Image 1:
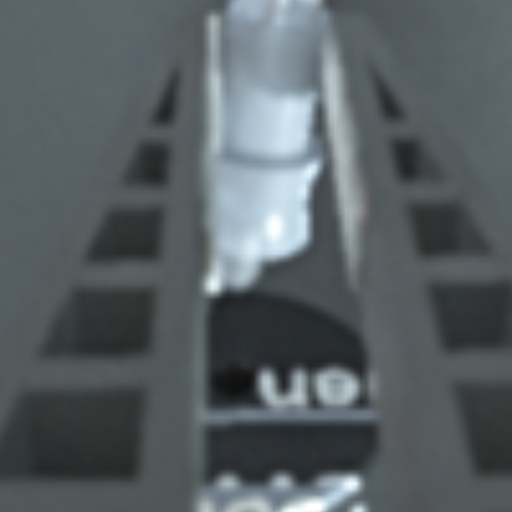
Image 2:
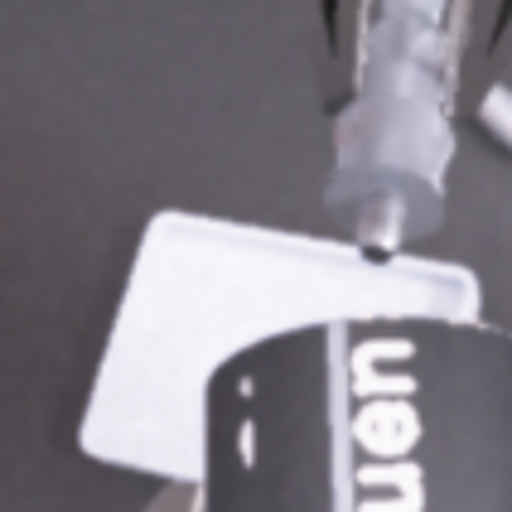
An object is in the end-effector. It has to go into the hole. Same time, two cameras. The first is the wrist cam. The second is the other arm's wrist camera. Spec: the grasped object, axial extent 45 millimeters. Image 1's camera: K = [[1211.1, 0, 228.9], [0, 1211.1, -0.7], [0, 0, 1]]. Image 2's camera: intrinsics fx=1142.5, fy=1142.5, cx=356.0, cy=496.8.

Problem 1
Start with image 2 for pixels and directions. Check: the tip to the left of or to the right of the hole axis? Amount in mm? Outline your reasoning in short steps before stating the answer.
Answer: Tip at [376, 254], hole at [382, 393]
Gap along the axis ≈ 17.7 mm
Pushed straight in, it lands at [383, 386]
Its miss has a component of 2.1 px to the right
Scale that way ≈ 8.23 px/mm
Offset = 2.1 / 8.23 = 0.3 mm
=> Right, 0.3 mm

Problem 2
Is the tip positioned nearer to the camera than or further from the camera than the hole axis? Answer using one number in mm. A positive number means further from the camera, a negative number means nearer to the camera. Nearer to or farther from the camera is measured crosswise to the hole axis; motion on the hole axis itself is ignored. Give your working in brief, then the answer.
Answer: Image 2: tip at [376, 254], hole at [382, 393]
Image 1: tip at [231, 277], hole at [234, 379]
Let g be the gap along the axis, d the offset away from image 2's camera, and s the offset to the right in image 2
s ≈ 0.3 mm
In image 2 it looks 17.3 mm out along the axis: 0.93 g - 0.37 d = 17.3
In image 1 it looks 11.6 mm out along the axis: 0.74 g + 0.67 d - 0.07 s = 11.6
Solving: g = 17.7 mm, d = -2.2 mm
=> -2.2

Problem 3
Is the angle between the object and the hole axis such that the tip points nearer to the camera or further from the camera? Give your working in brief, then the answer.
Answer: Tip at [376, 254]
30 mm back along its center line: [403, 70]
If it were straight, that would be at [366, 51]
The difference has a component of 17.1 px further from the camera
At about 4.85 px/mm, that's 17.1 / 4.85 = 3.5 mm
Its tail end leans asin(3.5 / 30) = 7° that way, so its tip points nearer to the camera
=> Nearer
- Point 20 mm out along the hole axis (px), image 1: [231, 250]
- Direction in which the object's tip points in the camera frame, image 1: [-0.15, 0.93, 0.32]
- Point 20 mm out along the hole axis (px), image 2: [374, 247]
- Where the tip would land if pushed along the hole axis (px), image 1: [234, 392]

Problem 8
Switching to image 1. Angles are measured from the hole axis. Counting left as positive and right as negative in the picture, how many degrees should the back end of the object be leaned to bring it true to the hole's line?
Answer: 10°

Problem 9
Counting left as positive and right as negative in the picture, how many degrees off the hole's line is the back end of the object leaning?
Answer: -10°
